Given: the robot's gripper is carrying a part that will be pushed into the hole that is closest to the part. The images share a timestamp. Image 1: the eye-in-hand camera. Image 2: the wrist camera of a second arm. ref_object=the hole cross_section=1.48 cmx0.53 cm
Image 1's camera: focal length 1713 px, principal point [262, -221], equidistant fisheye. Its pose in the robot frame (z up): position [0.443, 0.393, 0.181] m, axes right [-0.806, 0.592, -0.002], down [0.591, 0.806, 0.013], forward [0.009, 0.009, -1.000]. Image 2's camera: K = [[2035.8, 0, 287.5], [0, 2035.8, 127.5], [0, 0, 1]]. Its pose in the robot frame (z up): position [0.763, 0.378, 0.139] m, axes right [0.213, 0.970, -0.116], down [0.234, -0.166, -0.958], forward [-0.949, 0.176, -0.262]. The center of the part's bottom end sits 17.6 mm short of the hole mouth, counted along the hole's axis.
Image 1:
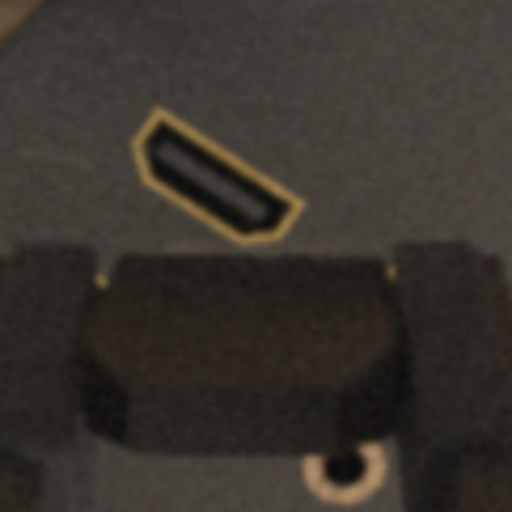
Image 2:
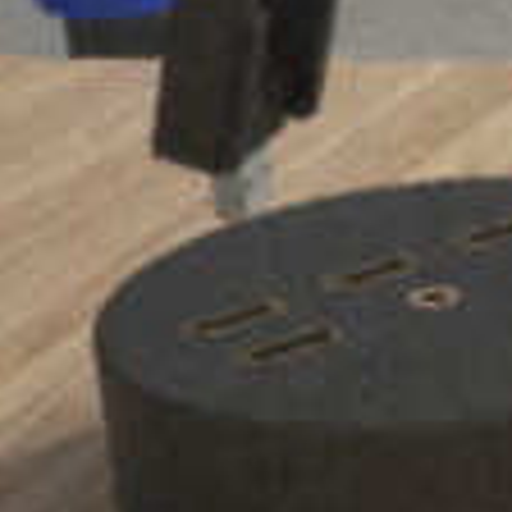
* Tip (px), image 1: [256, 267]
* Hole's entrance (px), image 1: [211, 184]
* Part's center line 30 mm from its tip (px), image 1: [236, 401]
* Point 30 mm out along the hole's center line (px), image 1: [199, 283]
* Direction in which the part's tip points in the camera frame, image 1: [0.04, -0.01, 1.00]
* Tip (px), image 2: [248, 202]
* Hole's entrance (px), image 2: [235, 318]
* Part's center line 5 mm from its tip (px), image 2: [243, 172]
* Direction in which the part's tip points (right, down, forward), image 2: [0.13, 0.95, 0.29]
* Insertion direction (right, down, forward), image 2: [0.12, 0.96, 0.26]
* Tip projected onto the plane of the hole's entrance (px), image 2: [261, 309]
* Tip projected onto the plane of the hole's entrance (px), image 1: [257, 211]
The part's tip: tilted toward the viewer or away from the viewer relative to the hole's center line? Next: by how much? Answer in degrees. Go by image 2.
Away, 1.8°
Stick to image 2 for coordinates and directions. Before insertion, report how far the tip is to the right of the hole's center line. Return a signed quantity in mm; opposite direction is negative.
4.2
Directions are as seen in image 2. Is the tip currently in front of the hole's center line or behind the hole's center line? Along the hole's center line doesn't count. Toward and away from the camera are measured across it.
Behind
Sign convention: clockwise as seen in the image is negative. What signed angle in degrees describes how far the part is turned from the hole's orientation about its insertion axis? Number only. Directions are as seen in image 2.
34.2
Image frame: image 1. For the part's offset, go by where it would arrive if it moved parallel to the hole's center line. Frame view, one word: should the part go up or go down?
up
